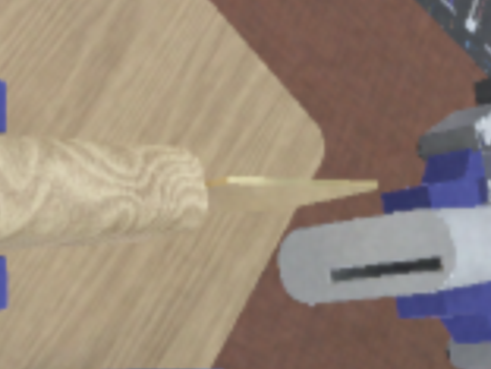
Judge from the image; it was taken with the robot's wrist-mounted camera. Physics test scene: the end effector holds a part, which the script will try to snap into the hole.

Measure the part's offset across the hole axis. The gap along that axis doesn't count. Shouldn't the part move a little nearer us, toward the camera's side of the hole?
Yes
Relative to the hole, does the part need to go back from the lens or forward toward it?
Forward toward the lens, 7.5 mm.
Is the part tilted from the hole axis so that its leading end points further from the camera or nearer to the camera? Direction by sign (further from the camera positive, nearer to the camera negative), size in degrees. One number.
6.8
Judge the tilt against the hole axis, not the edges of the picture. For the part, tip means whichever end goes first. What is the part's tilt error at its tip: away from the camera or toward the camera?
The tip is off by 6.8° away from the camera.
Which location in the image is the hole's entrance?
[382, 270]
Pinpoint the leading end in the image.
[336, 196]
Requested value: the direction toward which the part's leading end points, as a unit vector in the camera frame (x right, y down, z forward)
[0.55, 0.01, 0.83]
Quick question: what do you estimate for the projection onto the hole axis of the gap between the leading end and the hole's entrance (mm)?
5.1 mm
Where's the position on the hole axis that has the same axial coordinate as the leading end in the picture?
[371, 271]
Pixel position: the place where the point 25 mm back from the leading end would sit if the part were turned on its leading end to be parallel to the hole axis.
[276, 197]
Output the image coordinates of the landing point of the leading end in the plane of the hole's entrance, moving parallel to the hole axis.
[348, 196]
